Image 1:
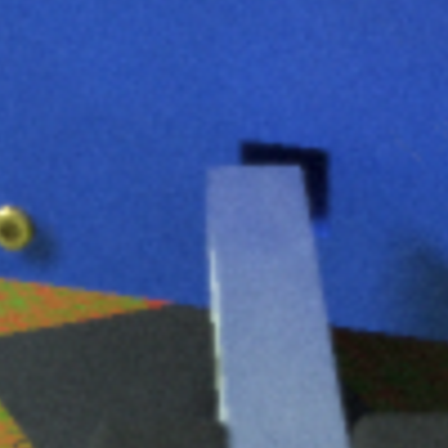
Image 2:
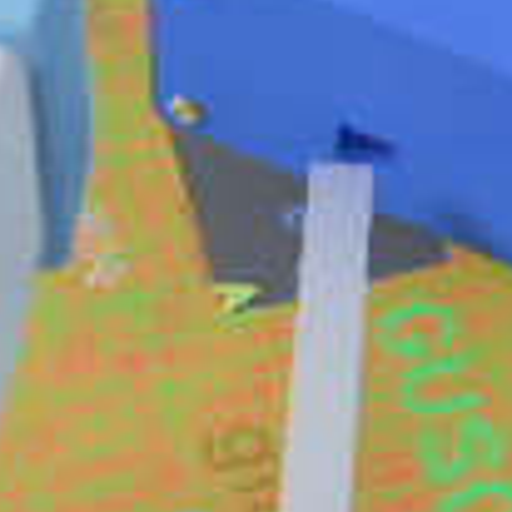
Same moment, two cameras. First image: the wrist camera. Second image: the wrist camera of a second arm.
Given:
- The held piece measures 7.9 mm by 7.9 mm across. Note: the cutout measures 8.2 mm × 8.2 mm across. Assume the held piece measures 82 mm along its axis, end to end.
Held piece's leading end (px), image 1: [254, 208]
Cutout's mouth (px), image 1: [285, 188]
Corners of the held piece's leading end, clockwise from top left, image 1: [207, 167], [300, 165], [300, 250], [209, 251]
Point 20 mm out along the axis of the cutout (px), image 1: [208, 277]
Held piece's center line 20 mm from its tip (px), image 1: [266, 308]
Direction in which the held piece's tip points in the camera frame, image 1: [0.00, -0.35, 0.94]
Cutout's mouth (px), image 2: [365, 152]
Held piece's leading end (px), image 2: [340, 181]
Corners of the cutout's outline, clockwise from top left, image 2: [338, 123], [396, 147], [392, 181], [335, 157]
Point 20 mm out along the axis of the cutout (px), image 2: [298, 273]
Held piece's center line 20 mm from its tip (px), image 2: [329, 319]
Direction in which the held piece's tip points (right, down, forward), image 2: [0.06, -0.81, 0.59]
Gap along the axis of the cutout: 5.4 mm
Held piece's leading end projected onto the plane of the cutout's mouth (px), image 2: [358, 149]
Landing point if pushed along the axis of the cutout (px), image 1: [274, 186]

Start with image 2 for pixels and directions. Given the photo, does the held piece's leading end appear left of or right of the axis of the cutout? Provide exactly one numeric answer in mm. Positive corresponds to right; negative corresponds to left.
-1.0

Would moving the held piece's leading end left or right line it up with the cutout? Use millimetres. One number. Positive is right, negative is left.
+1.0

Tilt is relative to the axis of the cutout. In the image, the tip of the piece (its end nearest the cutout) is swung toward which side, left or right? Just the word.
left
